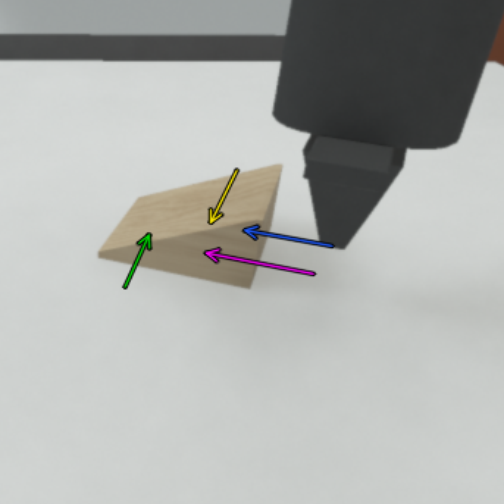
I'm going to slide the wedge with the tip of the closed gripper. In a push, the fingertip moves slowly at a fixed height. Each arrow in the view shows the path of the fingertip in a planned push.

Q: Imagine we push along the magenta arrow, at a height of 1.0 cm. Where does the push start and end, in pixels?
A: From (313, 273) to (206, 253)

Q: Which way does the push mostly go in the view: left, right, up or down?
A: left

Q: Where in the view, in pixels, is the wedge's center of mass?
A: (210, 223)

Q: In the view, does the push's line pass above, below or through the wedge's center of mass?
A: Below it

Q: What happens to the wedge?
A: It slides, and turns clockwise by about 25° (seen from above).
